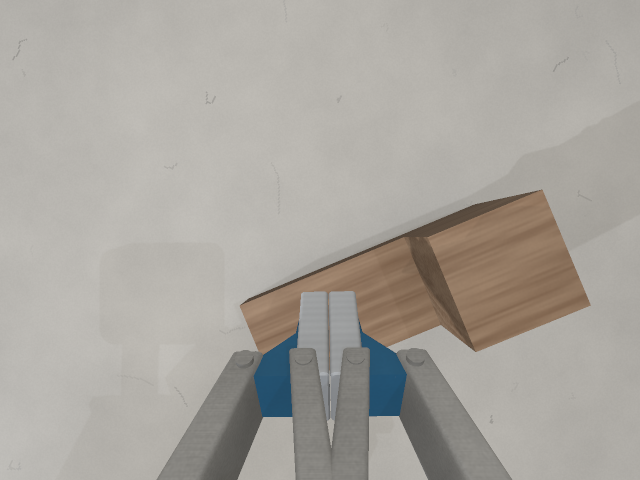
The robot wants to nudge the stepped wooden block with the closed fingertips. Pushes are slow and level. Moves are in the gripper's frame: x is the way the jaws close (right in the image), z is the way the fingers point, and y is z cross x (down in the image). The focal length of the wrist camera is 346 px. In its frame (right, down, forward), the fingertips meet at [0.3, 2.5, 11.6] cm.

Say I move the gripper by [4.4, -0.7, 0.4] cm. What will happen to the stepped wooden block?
It slides along with almost no turn.
